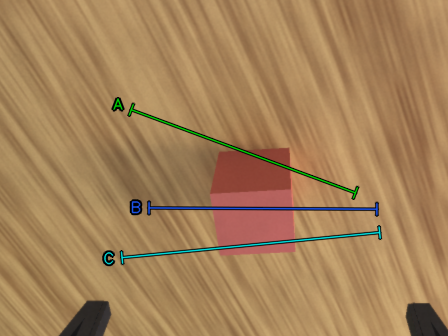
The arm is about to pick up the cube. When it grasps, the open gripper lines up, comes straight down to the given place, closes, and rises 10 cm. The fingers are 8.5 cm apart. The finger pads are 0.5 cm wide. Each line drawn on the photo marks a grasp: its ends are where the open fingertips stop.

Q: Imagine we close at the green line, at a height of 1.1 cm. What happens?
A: It slips out as the fingers close.
